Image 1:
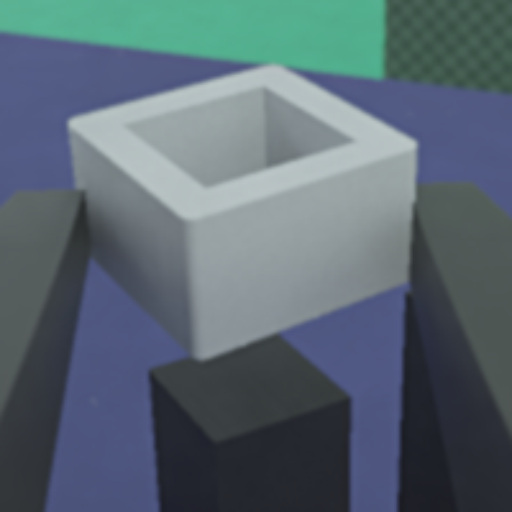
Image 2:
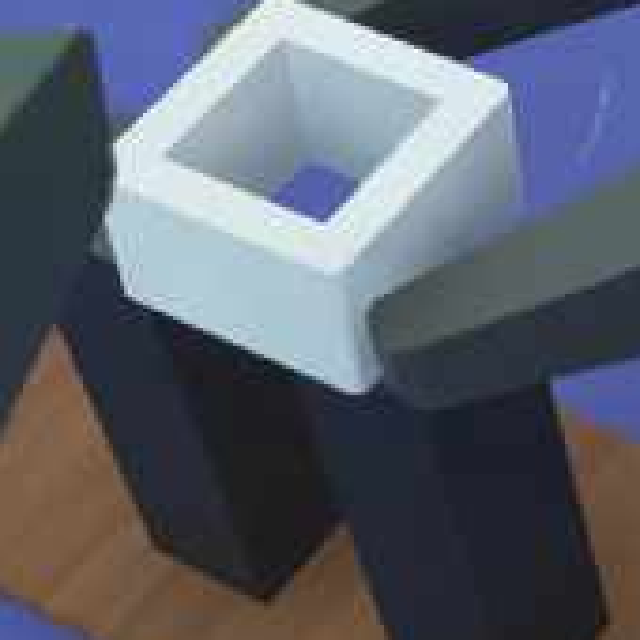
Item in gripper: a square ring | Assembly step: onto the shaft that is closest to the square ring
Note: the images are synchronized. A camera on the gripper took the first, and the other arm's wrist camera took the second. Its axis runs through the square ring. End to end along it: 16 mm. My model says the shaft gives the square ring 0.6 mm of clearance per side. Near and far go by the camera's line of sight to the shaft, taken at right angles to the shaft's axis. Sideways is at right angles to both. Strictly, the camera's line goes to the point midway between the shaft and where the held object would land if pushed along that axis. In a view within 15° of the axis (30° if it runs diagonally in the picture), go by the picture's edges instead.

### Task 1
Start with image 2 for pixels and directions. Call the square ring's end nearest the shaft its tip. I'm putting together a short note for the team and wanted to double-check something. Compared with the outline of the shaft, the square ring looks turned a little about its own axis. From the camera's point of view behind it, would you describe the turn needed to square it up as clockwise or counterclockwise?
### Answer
Clockwise

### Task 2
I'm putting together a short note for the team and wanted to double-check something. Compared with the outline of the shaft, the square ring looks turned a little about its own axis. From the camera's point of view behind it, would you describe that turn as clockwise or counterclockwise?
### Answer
Counterclockwise

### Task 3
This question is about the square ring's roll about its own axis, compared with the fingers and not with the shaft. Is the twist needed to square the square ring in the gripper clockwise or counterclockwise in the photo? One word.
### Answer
clockwise

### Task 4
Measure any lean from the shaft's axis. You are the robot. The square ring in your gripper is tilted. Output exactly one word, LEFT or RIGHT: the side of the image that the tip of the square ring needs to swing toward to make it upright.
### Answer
RIGHT

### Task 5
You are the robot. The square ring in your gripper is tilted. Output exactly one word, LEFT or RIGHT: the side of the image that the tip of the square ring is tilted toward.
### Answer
LEFT

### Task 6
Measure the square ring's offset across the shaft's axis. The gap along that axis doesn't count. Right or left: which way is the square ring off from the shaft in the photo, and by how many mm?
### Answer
Left, 4.8 mm

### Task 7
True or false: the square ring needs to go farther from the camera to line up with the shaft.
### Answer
True
